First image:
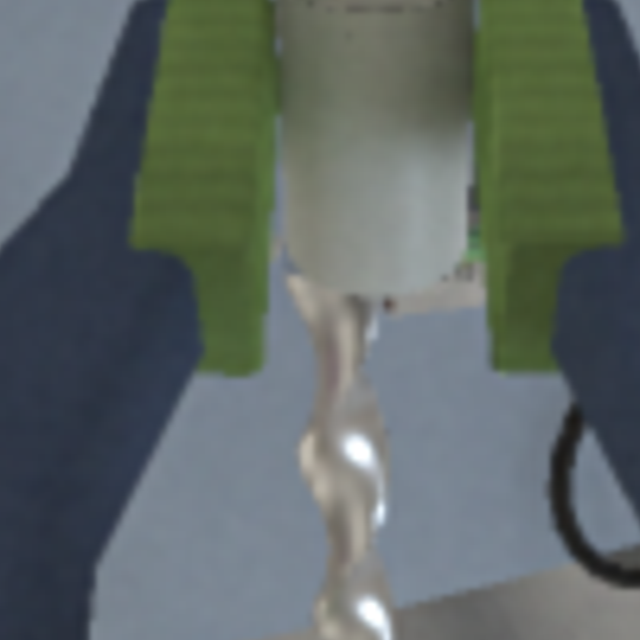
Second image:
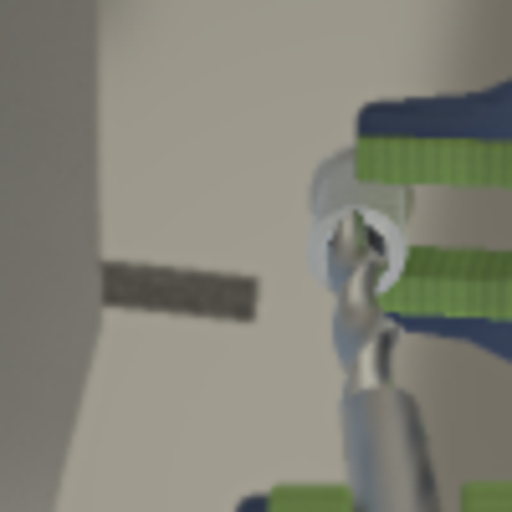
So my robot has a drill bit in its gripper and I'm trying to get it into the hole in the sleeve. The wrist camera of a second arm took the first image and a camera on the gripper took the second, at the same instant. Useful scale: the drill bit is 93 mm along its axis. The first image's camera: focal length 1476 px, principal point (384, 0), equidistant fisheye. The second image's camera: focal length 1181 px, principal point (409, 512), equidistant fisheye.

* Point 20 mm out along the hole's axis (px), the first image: (377, 419)
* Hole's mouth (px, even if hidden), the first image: (376, 239)
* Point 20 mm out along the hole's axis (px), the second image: (351, 308)
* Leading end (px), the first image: (332, 265)
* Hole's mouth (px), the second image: (356, 253)
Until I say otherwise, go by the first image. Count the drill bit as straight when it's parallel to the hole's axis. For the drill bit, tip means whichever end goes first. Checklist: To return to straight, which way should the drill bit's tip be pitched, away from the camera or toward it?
The tip should be pitched 5° toward the camera.
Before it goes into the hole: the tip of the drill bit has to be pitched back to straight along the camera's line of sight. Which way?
Toward the lens
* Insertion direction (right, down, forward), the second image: [-0.01, -0.54, 0.84]
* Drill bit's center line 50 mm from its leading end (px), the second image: (380, 412)
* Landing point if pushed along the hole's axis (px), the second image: (354, 230)
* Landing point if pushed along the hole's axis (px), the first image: (331, 238)
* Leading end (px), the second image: (353, 237)
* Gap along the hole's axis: 0.003 m
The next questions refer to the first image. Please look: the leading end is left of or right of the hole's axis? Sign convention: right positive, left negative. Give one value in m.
-0.004
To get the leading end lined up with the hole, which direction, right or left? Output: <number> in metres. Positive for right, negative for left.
0.004
